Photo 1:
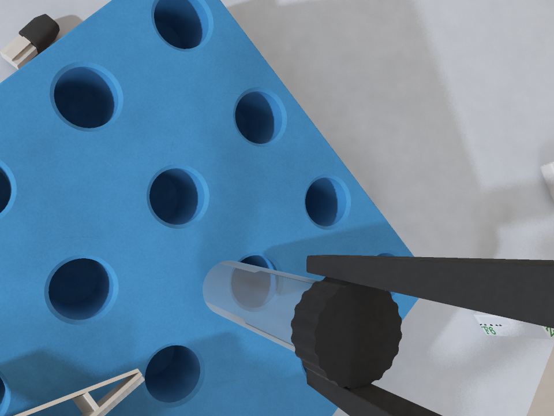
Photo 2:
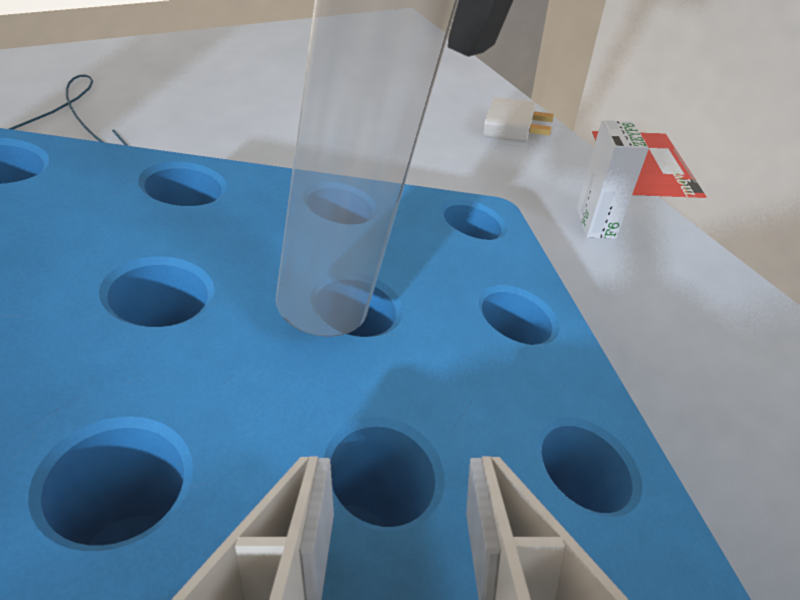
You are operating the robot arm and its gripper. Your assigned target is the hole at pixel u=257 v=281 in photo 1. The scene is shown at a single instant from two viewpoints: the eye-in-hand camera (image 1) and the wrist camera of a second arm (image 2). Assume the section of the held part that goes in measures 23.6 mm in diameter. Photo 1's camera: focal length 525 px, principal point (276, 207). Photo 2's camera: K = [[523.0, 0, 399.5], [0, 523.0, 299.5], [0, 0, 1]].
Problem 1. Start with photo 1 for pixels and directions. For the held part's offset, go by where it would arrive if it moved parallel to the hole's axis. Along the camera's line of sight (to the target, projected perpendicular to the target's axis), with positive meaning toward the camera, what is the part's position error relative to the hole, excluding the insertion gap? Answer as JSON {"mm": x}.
{"mm": 18.1}

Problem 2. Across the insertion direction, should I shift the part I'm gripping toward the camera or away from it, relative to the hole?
I should shift it away from the camera.

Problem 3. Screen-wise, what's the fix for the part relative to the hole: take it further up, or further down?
Take it further up on the screen.
